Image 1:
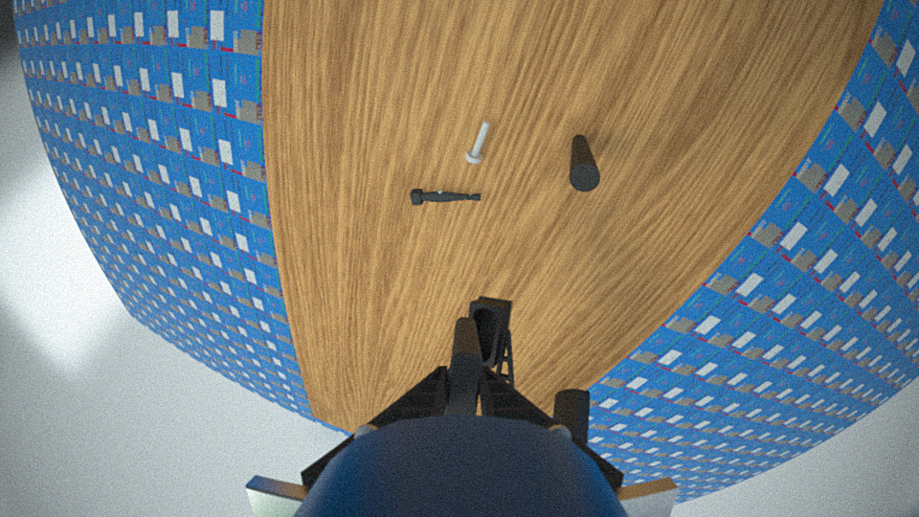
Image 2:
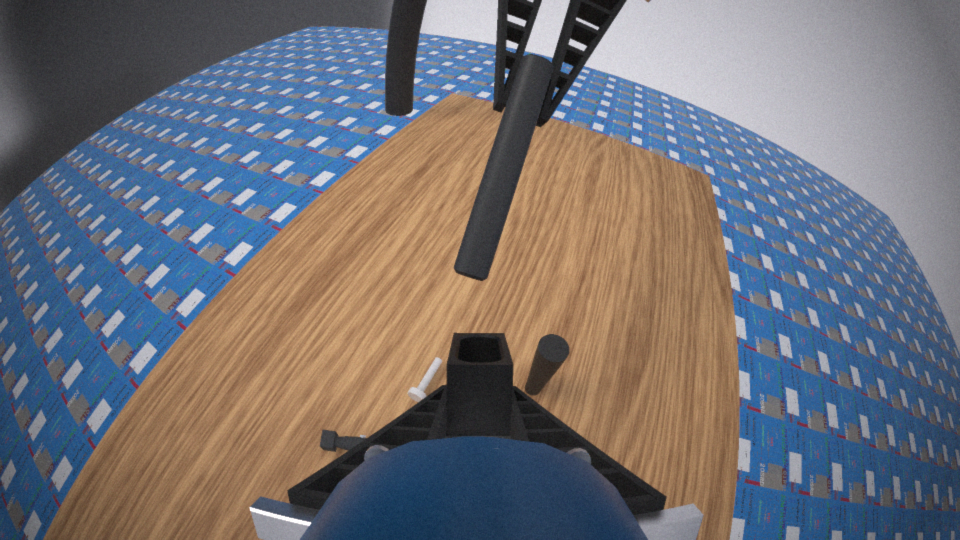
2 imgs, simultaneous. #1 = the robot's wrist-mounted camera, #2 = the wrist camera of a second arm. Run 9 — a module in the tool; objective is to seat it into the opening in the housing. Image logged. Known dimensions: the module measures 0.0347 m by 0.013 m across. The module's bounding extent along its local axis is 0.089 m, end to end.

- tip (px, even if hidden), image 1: (463, 343)
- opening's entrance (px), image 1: (481, 335)
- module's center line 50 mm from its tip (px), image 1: (463, 366)
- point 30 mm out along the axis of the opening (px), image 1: (470, 343)
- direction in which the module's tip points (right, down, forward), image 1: [0.03, 0.00, 1.00]
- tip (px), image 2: (469, 273)
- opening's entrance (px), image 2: (479, 346)
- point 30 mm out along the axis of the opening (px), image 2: (480, 274)
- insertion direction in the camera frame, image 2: [-0.01, 1.00, 0.08]
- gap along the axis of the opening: 30.2 mm
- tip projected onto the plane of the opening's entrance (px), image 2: (468, 346)
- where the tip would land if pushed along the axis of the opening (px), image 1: (475, 334)
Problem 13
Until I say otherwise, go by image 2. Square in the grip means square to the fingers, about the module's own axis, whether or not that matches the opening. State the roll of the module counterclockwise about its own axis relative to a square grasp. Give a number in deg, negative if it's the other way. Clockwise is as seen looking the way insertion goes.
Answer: -6
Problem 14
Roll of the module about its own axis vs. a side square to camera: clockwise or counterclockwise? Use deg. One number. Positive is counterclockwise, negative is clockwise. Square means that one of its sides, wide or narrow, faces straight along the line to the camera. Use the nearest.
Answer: 2
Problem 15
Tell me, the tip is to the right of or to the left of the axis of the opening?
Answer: left
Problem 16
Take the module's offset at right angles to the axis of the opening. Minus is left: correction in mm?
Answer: 4.5 mm
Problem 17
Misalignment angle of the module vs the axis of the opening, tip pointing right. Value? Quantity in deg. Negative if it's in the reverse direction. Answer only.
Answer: -17
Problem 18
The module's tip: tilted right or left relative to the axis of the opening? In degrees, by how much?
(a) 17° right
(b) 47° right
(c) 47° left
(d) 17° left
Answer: d
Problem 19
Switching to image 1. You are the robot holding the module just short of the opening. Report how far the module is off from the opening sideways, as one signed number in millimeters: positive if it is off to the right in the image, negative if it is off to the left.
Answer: -4.5 mm
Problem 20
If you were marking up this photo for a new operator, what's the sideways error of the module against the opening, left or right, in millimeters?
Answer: Left, 4.5 mm
